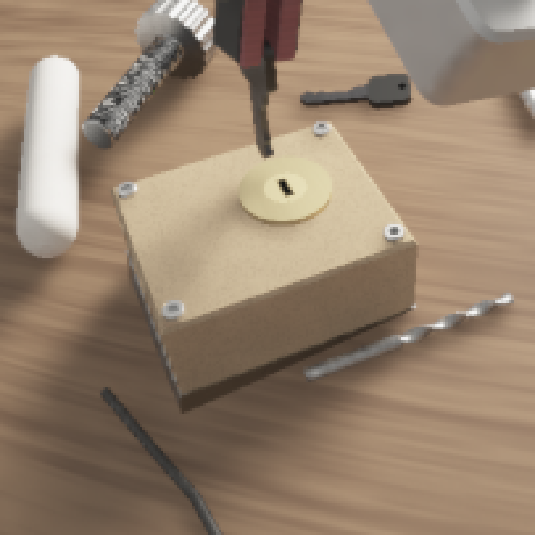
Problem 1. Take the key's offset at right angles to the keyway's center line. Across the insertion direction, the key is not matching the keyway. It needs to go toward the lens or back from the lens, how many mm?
Toward the lens, 11 mm.
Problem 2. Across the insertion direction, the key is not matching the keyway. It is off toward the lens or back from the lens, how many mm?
Back from the lens, 11 mm.
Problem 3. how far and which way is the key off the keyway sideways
5 mm left
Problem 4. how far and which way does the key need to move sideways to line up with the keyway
5 mm right
